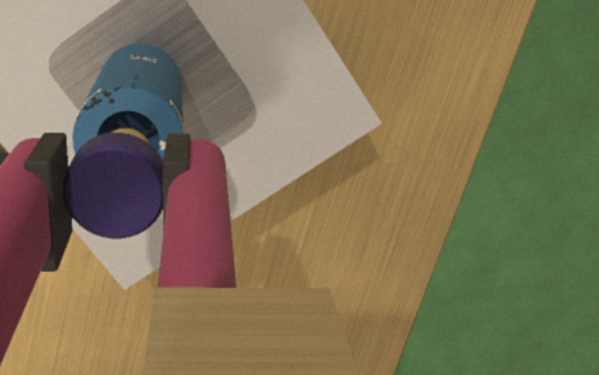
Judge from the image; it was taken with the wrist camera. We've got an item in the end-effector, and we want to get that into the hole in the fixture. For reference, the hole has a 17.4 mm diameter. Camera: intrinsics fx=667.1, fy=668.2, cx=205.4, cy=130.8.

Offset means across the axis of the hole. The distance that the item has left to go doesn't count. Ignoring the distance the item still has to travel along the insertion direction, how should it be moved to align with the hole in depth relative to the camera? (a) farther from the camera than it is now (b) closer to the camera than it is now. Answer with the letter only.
b
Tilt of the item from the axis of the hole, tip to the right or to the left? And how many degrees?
1.4° right
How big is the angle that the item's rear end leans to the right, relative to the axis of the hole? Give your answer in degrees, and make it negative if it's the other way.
-1.4
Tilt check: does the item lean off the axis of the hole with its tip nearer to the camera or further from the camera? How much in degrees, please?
2.5° nearer
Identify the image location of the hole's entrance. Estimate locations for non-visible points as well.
[128, 141]
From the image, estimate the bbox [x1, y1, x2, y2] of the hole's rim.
[96, 110, 159, 170]
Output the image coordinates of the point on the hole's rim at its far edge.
[121, 169]
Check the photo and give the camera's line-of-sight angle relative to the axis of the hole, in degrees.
18.8
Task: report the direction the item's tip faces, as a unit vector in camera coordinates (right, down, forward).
[-0.01, -0.33, 0.94]
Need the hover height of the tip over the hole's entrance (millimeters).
6.4
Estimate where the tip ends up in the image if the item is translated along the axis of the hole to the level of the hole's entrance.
[128, 143]
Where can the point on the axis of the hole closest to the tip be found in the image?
[126, 148]
